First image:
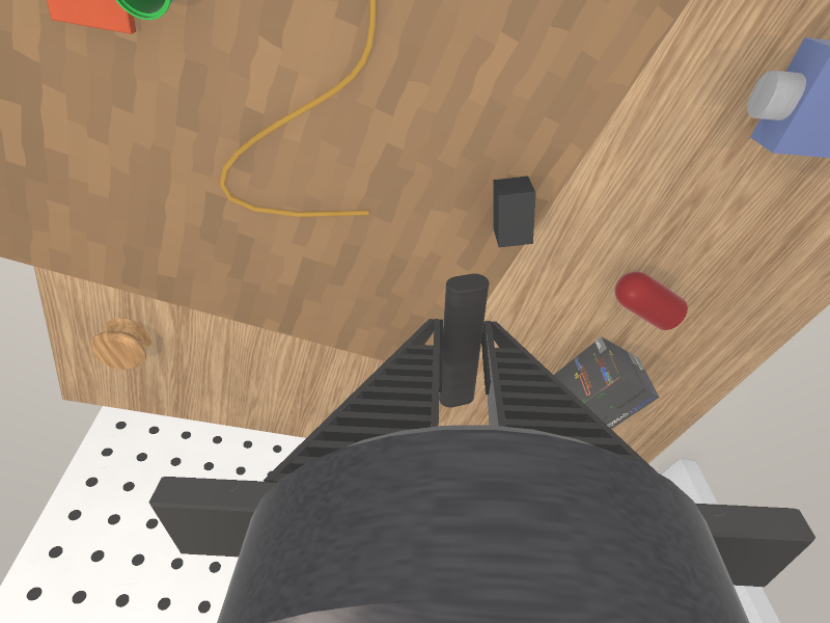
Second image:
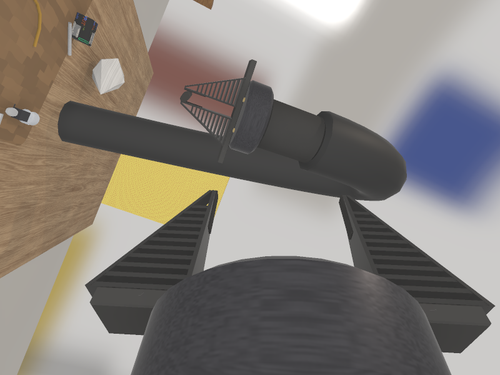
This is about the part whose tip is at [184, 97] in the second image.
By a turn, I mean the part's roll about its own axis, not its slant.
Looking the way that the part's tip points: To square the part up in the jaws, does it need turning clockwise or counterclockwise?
Clockwise
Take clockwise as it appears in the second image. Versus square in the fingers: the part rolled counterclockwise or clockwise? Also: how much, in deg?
Clockwise, 19.1°
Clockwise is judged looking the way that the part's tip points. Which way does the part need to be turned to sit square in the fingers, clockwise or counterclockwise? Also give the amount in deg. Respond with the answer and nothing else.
Clockwise, 19.1°
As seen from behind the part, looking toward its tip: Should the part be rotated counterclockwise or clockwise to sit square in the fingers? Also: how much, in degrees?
Clockwise, 19.1°
